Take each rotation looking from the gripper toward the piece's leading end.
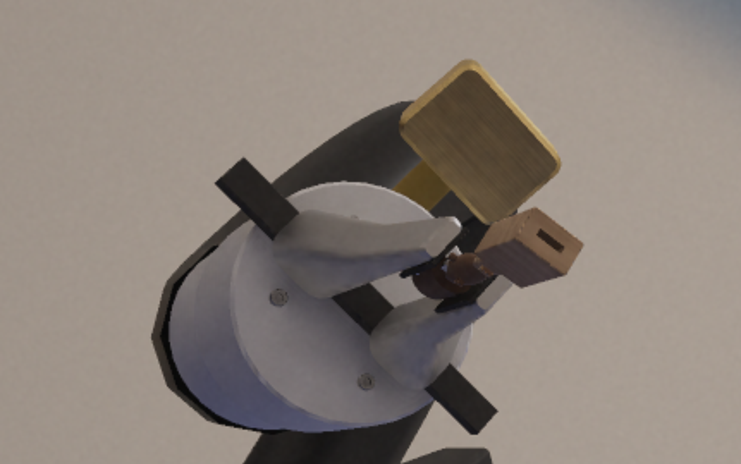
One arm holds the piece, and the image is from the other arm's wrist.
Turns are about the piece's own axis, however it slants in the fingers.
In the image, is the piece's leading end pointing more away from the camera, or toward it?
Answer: Toward

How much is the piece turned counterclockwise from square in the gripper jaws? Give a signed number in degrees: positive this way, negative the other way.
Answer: -11

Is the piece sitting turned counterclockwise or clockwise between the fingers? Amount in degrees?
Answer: 11° clockwise
